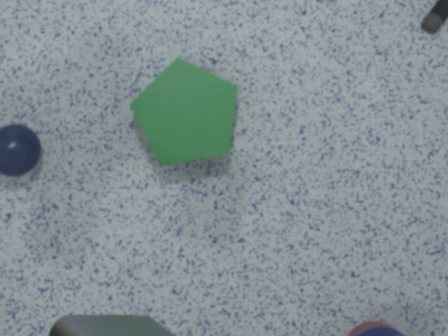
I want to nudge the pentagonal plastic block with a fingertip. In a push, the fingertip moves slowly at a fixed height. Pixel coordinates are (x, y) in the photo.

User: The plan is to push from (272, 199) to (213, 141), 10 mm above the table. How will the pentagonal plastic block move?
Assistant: It slides along with almost no turn.
